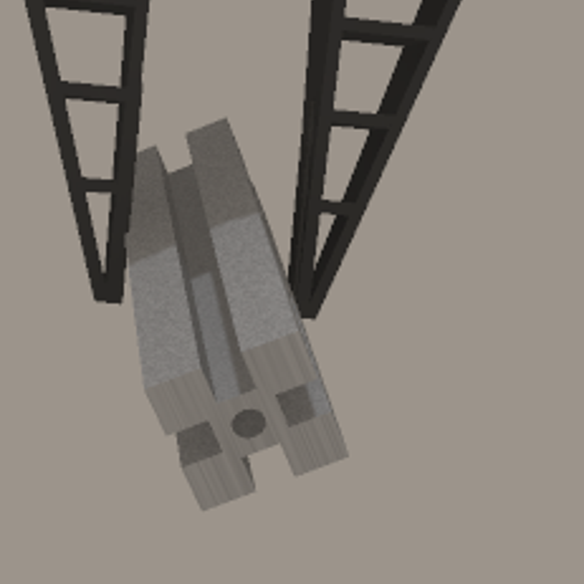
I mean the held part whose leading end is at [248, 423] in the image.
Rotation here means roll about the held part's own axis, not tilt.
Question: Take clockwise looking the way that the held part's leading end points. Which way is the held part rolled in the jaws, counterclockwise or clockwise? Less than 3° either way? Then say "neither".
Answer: clockwise
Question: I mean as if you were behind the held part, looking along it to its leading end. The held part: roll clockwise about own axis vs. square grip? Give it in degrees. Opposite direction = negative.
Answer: 29
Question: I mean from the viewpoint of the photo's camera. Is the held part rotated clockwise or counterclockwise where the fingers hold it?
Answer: counterclockwise
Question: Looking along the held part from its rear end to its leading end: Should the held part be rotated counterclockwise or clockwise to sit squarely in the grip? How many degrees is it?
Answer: 29° counterclockwise
